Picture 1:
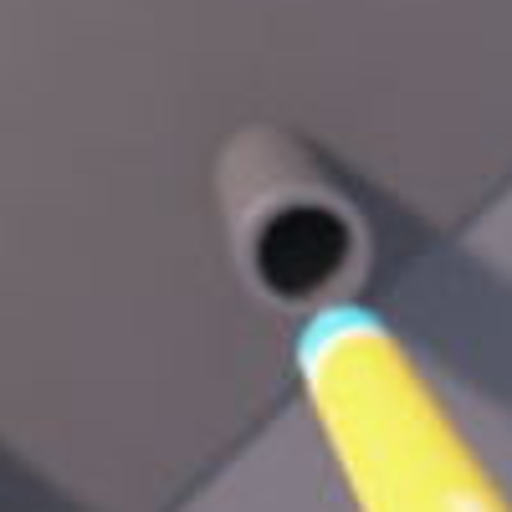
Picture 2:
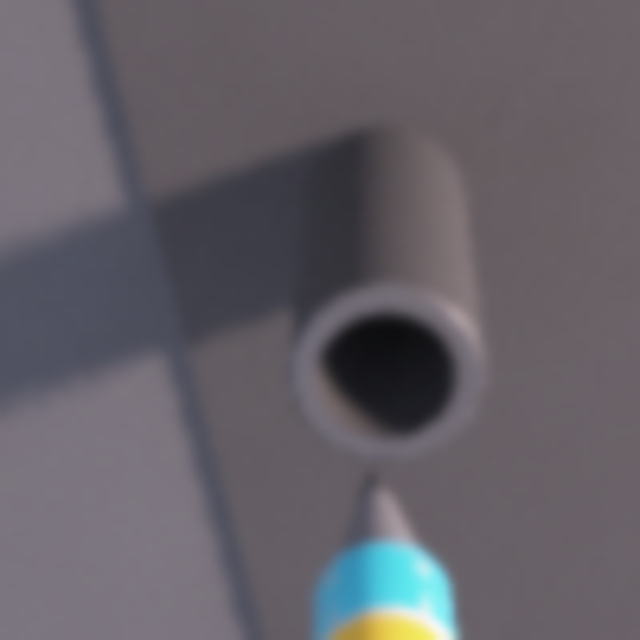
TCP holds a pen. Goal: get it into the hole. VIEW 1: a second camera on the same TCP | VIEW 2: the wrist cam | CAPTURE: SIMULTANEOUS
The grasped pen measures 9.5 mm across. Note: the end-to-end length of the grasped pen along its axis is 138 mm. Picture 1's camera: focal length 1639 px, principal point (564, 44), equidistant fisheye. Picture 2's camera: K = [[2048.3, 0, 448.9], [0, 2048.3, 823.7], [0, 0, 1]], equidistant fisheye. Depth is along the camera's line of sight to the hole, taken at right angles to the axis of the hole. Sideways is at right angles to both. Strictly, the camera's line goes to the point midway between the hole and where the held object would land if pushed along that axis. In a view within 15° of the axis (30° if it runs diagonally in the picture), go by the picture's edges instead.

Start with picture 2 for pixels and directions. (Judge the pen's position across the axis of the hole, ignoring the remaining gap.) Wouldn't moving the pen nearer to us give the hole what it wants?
No
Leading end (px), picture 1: (325, 312)
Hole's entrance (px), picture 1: (305, 253)
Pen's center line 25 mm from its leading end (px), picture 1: (357, 370)
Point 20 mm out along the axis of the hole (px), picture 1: (325, 294)
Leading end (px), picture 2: (372, 475)
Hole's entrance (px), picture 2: (386, 376)
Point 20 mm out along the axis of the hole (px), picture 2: (388, 477)
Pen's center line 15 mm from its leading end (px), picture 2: (379, 571)
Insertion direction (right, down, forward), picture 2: [-0.03, -0.61, 0.79]
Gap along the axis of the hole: 21.6 mm
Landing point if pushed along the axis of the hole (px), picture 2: (372, 366)
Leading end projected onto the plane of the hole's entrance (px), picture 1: (304, 265)
